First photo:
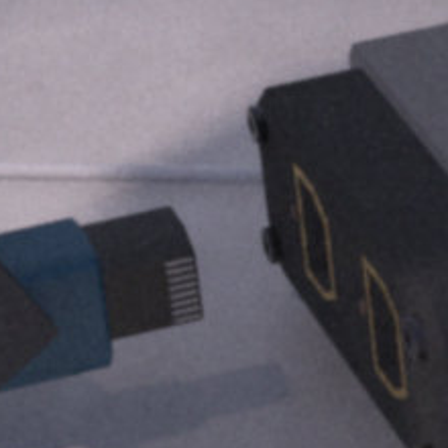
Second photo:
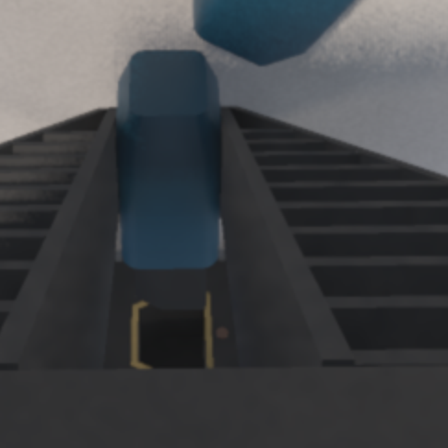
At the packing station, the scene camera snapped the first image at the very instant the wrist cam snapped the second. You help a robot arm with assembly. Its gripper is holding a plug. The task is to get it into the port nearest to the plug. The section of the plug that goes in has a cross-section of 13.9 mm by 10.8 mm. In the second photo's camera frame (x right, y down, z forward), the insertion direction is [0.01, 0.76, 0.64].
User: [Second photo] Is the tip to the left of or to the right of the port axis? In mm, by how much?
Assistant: left, 0.1 mm

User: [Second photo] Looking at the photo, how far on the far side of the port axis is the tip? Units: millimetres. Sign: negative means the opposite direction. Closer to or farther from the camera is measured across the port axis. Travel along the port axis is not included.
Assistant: 0.0
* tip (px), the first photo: (188, 268)
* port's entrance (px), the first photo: (315, 239)
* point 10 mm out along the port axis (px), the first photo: (242, 256)
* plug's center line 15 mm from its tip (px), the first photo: (75, 295)
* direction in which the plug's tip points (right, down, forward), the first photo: [0.90, -0.22, 0.37]
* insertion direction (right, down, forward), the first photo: [0.90, -0.22, 0.37]
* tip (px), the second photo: (170, 273)
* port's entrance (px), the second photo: (171, 334)
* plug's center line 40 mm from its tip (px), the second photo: (168, 94)
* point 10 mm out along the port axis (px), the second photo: (171, 299)
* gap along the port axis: 17.2 mm
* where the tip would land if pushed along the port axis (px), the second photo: (171, 334)
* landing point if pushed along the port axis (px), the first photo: (316, 239)
